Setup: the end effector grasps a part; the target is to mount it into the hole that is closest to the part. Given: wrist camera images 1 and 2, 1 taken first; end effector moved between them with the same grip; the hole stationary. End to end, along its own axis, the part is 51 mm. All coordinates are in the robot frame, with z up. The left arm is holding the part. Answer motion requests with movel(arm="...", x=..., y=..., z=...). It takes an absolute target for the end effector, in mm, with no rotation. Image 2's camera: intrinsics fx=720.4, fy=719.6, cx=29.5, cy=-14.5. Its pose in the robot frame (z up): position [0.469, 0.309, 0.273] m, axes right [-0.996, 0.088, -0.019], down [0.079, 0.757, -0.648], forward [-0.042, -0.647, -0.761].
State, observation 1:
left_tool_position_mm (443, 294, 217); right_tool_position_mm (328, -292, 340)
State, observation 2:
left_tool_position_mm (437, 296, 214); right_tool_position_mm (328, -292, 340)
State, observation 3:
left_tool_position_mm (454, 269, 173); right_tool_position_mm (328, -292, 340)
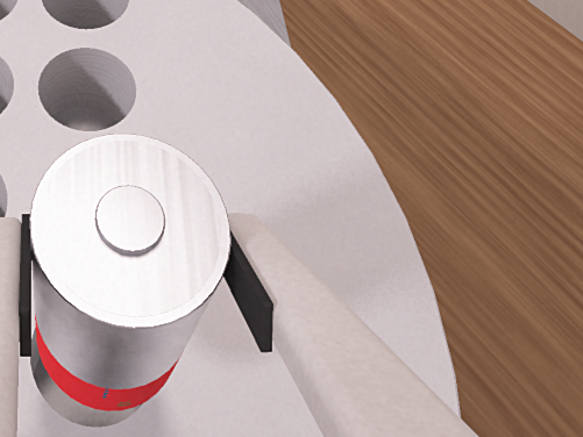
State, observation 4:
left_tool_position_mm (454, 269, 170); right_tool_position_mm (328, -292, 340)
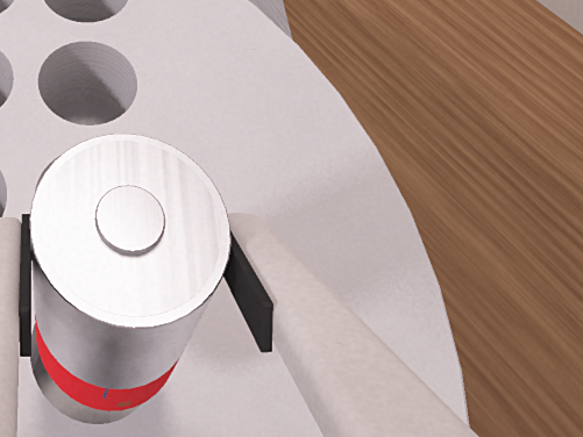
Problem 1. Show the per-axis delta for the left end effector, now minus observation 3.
(0, 0, -3)
